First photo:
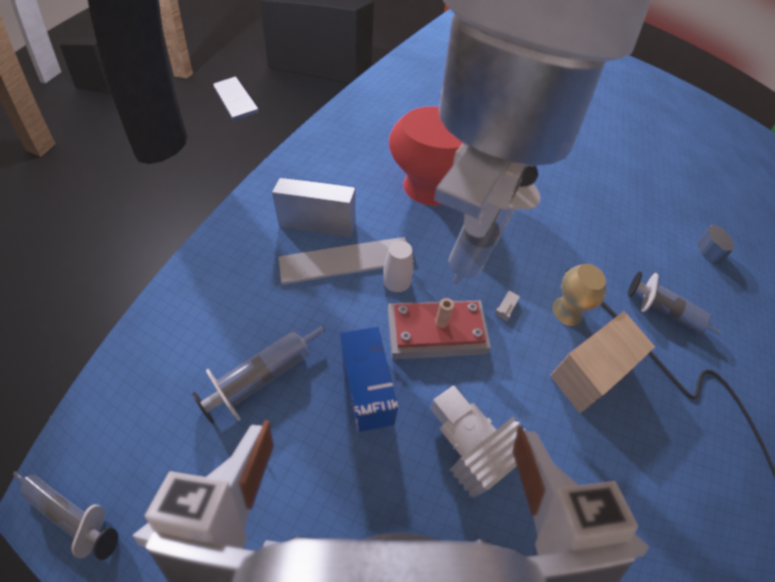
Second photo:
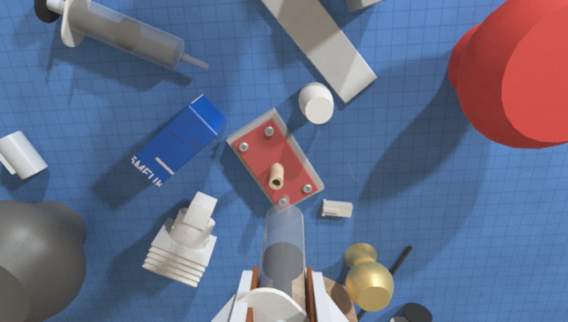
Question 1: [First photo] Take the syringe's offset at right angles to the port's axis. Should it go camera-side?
Yes.
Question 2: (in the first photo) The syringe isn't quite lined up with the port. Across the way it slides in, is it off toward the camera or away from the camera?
away
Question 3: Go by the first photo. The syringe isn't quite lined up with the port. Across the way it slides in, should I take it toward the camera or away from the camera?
toward
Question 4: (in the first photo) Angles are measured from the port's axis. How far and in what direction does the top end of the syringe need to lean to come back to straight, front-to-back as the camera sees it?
2° away from the camera
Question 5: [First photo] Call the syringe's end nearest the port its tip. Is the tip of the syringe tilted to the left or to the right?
The tip is tilted to the left.
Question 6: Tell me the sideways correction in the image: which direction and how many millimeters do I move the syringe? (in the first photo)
Left, 2 mm
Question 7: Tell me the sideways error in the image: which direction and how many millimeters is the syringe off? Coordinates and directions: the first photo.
Right, 2 mm
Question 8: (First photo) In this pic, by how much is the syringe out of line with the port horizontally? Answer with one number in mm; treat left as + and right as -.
-2 mm
